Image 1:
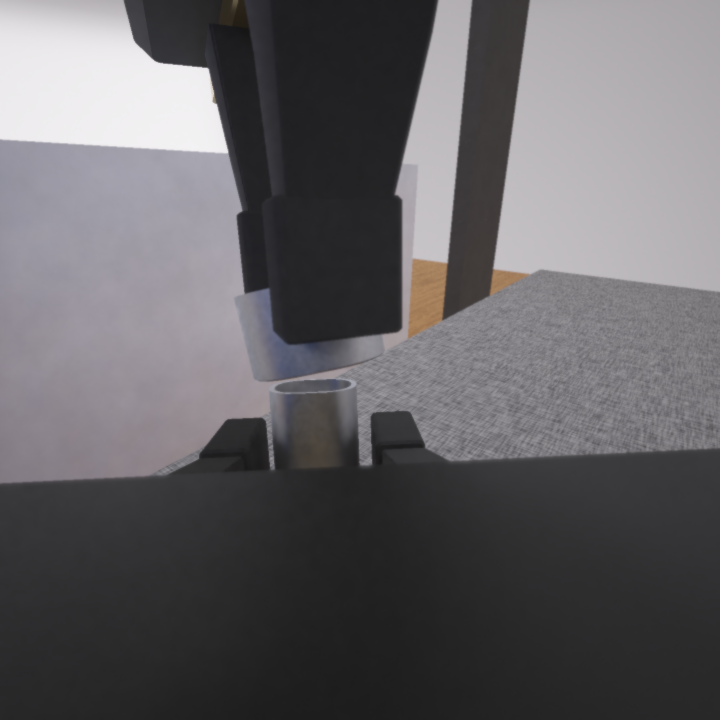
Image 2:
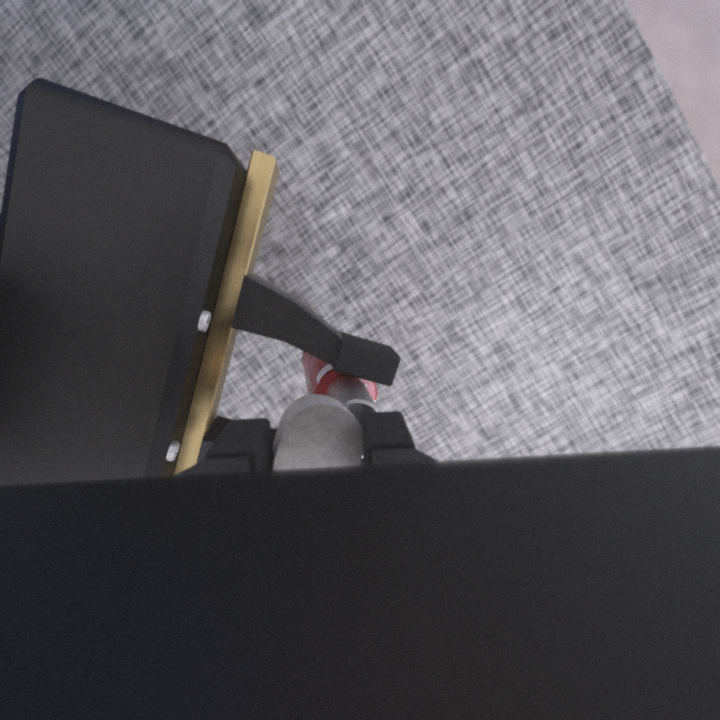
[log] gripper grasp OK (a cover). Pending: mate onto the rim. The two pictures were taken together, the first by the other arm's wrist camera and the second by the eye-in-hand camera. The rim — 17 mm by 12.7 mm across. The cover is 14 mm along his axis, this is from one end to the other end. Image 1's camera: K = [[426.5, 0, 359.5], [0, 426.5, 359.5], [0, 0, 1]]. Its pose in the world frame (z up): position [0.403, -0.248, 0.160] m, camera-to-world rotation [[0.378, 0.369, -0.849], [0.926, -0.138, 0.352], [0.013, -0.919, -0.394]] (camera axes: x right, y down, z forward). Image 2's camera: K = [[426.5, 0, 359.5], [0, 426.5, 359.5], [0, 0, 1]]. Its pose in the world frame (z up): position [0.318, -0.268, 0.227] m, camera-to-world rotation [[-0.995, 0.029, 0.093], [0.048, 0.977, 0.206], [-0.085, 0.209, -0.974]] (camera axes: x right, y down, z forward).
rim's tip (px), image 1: (313,385)
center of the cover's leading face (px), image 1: (320,364)
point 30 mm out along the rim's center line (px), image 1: (304,226)
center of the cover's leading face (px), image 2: (313,439)
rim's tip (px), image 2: (355,430)
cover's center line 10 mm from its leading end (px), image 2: (317,451)
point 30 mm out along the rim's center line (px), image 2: (378,492)
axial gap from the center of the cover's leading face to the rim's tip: 6.0 mm
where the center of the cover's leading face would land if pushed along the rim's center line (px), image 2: (311,429)
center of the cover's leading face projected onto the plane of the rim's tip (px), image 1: (322,398)
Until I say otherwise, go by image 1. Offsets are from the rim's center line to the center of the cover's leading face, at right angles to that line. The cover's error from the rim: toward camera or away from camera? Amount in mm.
Toward camera, 11.1 mm.
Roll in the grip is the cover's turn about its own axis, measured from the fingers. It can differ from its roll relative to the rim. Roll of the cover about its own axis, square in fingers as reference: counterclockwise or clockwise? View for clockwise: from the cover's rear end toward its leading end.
clockwise
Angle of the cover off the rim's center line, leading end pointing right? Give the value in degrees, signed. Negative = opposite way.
9
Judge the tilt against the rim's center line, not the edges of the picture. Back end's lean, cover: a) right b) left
b
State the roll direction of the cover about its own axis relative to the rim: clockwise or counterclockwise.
clockwise
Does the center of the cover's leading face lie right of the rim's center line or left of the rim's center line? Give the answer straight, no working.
right
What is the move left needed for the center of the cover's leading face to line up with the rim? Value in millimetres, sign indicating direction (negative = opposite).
1.6
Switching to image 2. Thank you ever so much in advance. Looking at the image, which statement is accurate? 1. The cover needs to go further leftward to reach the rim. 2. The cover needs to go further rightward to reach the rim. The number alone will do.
2
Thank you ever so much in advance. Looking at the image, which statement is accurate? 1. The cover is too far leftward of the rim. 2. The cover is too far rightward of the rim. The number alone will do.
1
